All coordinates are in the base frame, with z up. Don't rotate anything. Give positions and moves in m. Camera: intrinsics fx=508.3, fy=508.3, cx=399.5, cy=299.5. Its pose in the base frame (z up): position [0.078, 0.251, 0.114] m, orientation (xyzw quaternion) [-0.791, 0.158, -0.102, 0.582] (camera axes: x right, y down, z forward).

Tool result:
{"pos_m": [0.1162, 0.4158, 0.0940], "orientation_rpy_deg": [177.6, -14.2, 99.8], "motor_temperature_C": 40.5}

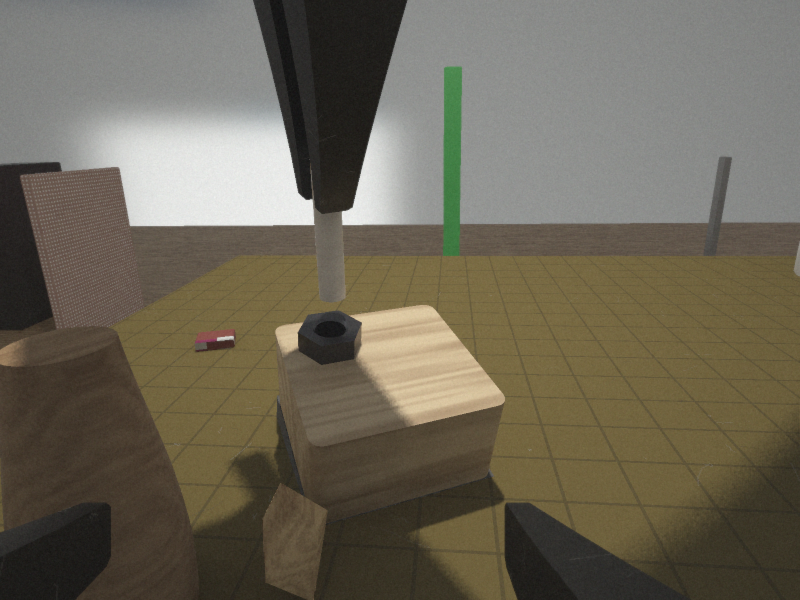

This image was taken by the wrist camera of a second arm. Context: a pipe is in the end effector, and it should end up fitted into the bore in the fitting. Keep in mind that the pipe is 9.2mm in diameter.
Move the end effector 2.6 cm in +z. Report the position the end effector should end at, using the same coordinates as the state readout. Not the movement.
[0.1162, 0.4158, 0.1200]
